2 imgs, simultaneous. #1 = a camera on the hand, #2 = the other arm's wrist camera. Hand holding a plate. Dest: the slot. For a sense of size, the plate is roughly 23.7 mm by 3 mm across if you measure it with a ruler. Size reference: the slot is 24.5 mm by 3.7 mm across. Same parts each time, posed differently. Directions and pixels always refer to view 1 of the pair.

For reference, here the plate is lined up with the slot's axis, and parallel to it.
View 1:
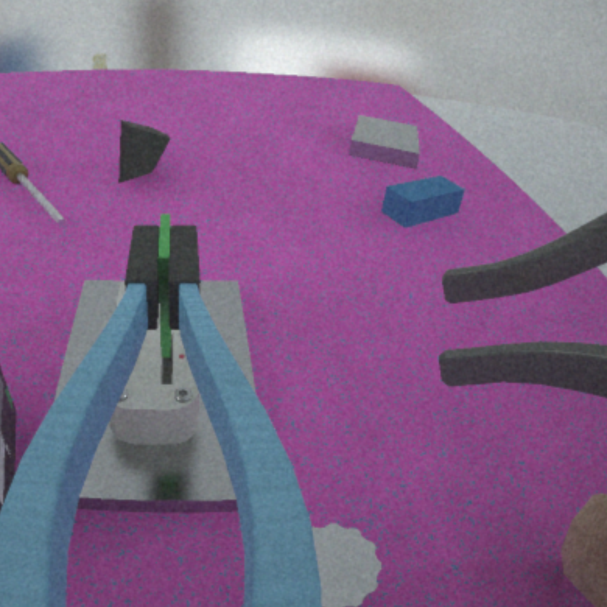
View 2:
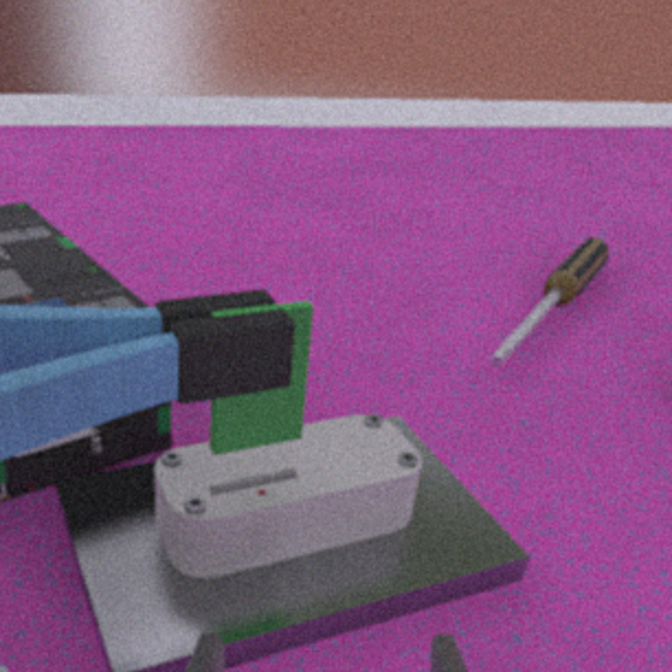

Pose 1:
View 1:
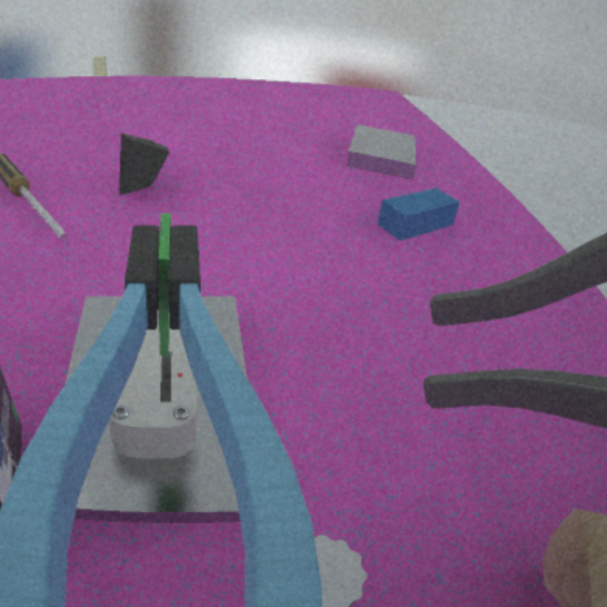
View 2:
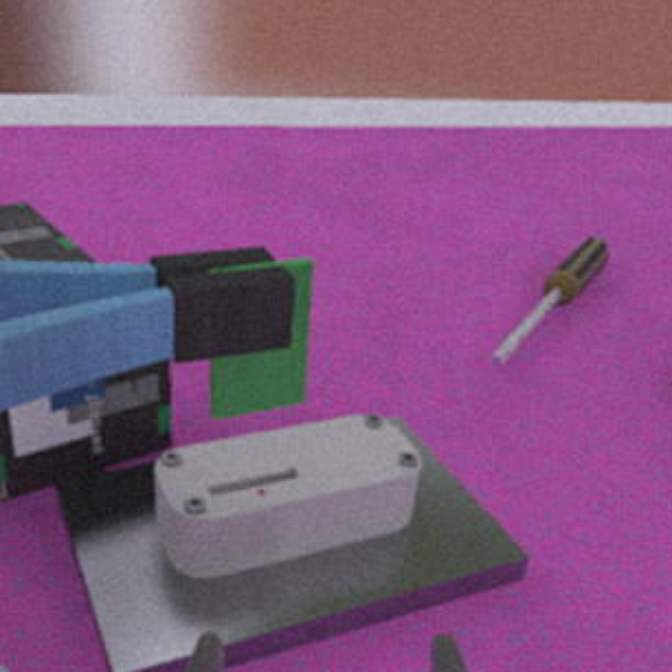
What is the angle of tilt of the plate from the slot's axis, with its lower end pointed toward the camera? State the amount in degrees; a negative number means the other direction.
-2
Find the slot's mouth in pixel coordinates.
(166, 375)

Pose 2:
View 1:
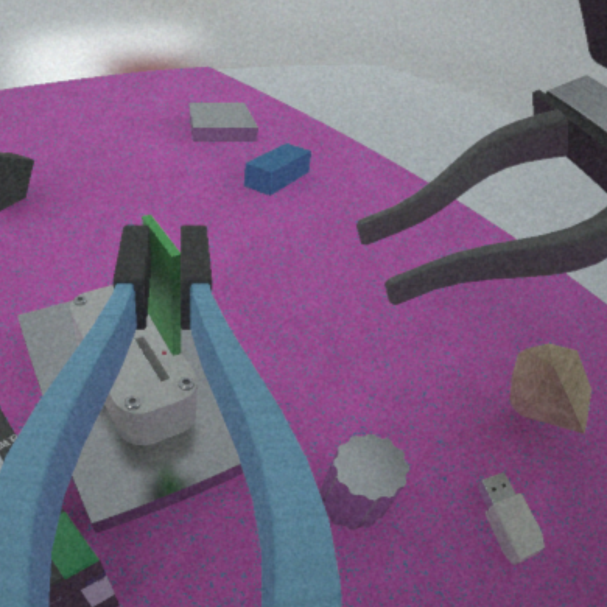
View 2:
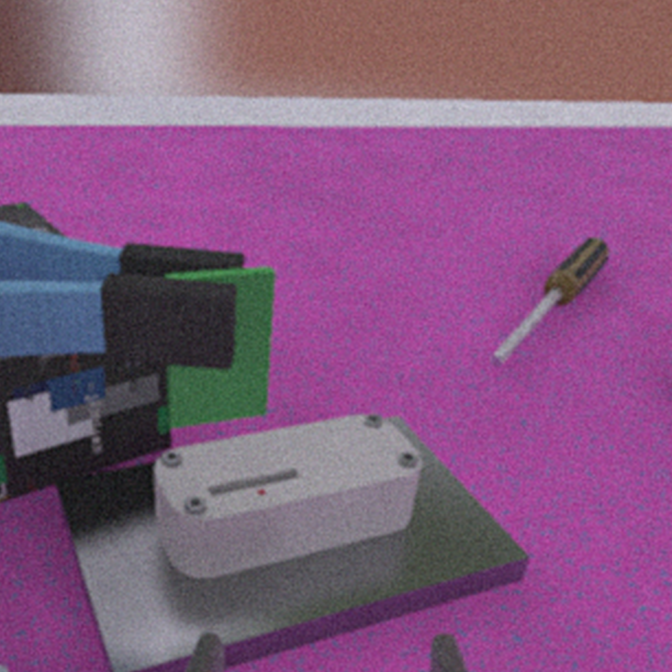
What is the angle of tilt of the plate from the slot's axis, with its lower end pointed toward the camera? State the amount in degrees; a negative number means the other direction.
0
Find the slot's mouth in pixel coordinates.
(151, 357)

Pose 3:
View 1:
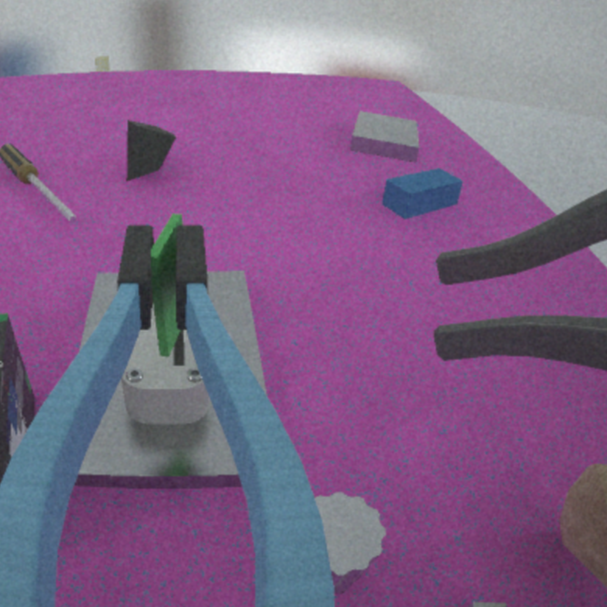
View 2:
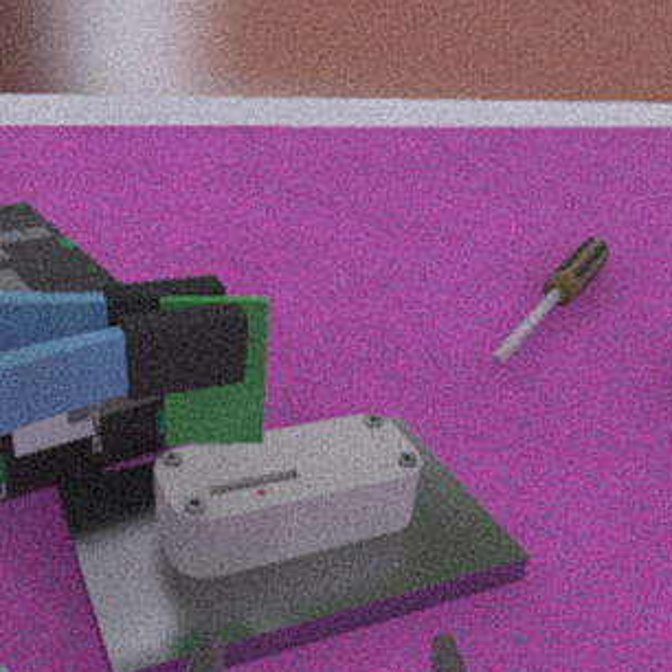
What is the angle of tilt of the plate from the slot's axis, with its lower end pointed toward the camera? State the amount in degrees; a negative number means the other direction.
0
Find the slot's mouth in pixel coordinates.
(178, 340)
